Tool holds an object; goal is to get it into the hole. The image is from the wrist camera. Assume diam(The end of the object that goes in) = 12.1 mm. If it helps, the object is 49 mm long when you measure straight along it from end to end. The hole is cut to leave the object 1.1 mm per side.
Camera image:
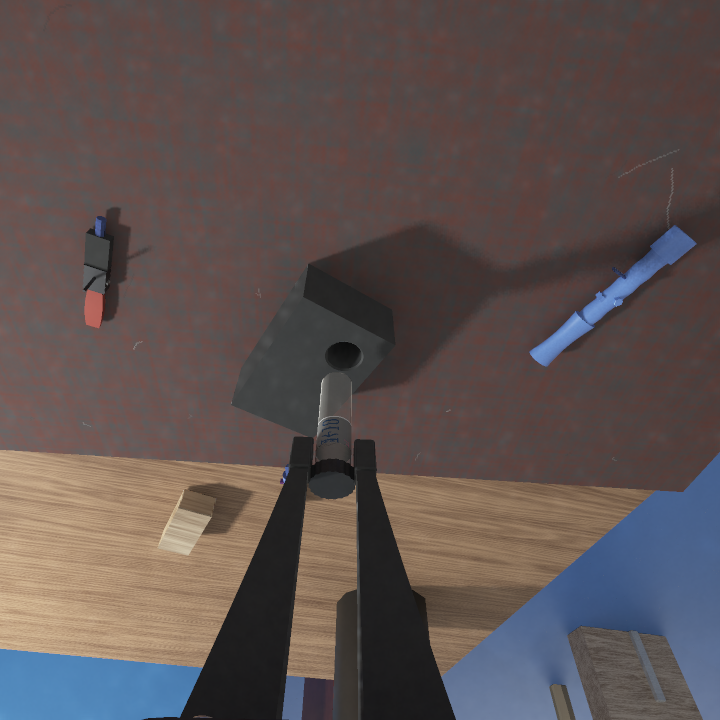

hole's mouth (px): (344, 356)
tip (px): (336, 382)
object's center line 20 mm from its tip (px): (335, 419)
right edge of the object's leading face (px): (350, 382)
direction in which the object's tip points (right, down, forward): [0.00, -0.65, 0.76]
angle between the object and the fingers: 13°
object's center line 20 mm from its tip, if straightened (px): (335, 419)
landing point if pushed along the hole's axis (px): (337, 363)

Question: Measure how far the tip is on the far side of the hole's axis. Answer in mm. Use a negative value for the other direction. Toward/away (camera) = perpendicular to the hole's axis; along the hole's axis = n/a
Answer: +4.0

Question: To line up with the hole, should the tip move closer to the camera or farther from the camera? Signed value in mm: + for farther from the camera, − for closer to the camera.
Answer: -4.0

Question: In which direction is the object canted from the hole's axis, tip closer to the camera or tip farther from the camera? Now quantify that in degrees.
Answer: 0°

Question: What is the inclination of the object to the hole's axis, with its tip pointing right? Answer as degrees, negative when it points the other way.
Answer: 0
